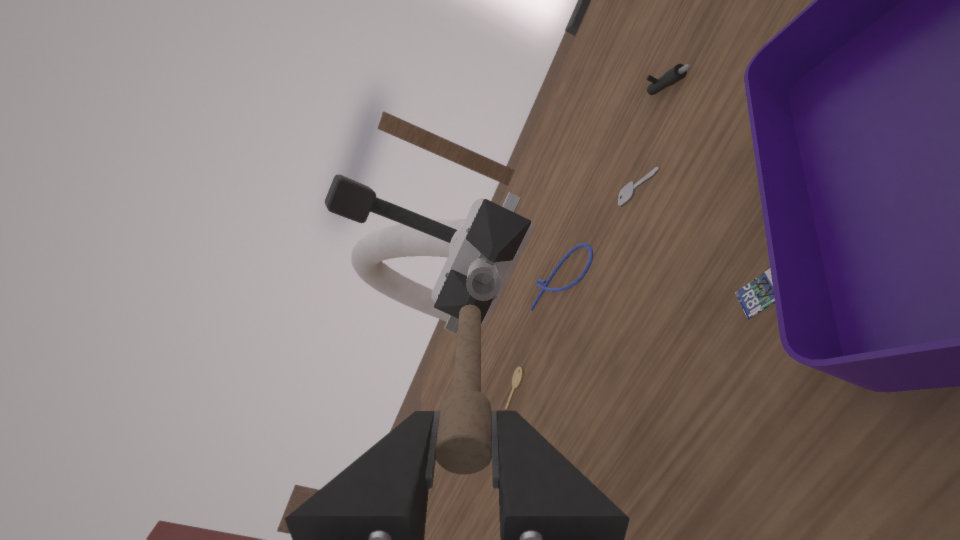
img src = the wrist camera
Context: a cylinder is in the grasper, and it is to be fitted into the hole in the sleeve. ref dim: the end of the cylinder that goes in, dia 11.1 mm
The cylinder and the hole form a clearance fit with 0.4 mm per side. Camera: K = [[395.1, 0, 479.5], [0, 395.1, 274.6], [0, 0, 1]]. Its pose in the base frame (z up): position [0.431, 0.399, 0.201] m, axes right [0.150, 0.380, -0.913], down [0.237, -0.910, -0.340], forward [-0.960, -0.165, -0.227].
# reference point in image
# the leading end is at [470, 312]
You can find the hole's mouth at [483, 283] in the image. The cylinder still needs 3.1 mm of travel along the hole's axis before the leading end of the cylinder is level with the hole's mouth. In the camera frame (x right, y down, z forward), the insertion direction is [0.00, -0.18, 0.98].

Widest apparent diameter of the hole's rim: 23 px
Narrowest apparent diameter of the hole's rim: 22 px
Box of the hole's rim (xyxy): [472, 272, 494, 295]
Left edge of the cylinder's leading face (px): [462, 312]
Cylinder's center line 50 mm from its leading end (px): [467, 378]
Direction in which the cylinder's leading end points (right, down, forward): [0.00, -0.45, 0.89]
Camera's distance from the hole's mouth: 20.4 cm
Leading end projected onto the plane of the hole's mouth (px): [470, 310]

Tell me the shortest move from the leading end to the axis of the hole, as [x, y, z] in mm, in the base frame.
[0.1, 15.9, -0.8]

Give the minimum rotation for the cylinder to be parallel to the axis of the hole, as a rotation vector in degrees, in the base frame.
[-2, -6, 15]

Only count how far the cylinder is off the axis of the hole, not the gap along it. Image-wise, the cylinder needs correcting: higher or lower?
Higher

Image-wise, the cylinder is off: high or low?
Low

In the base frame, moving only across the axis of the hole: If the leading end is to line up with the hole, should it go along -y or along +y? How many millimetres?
+y, 16 mm

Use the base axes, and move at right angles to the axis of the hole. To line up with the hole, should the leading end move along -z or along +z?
-z

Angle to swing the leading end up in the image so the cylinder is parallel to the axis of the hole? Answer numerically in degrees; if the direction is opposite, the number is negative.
-16

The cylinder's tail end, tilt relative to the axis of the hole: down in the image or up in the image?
Down
